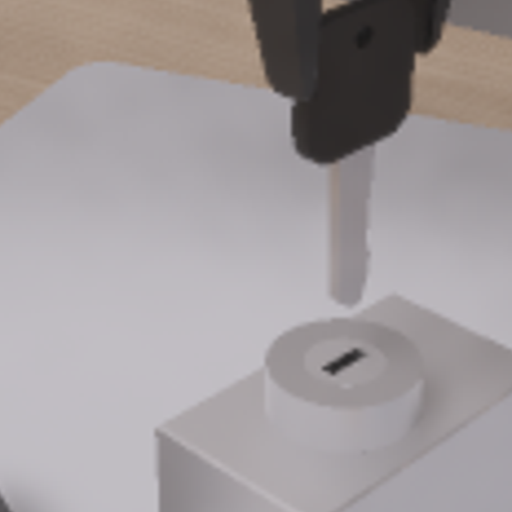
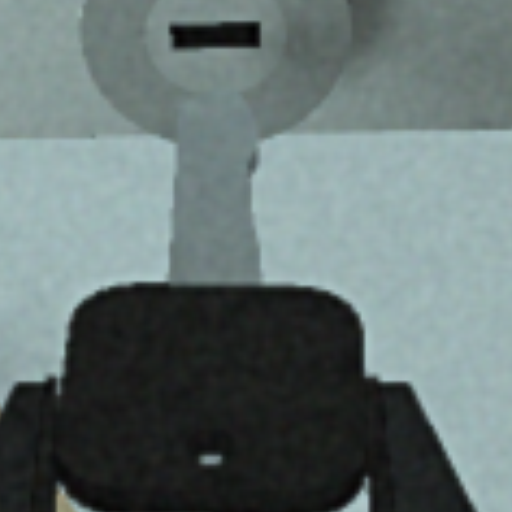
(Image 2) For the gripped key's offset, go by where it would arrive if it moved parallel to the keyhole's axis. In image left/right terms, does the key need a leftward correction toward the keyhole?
Yes

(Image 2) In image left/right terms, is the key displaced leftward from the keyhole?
No
